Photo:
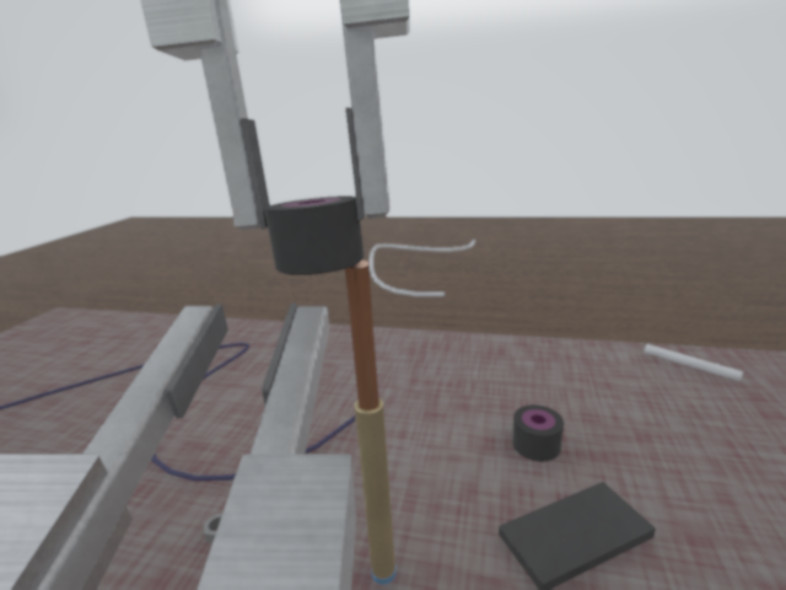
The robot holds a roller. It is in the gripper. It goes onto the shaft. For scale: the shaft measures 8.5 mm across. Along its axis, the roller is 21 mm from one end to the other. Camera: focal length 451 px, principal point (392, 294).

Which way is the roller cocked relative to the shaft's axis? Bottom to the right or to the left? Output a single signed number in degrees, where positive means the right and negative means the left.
+2

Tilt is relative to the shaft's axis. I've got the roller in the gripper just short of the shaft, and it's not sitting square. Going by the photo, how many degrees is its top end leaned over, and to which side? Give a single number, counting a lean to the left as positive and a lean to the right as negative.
2°

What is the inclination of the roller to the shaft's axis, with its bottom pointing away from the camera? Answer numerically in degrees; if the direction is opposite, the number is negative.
-4

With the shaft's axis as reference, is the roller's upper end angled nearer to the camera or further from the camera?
further

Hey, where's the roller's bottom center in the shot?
(320, 263)

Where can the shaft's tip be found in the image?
(356, 264)

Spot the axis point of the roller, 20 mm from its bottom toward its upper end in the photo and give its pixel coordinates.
(311, 204)

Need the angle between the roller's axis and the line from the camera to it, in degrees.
77°

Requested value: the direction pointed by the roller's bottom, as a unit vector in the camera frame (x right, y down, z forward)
[0.10, 0.95, 0.31]

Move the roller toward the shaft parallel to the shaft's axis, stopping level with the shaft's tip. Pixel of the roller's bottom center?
(321, 268)

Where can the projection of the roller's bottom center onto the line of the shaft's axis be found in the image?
(356, 259)
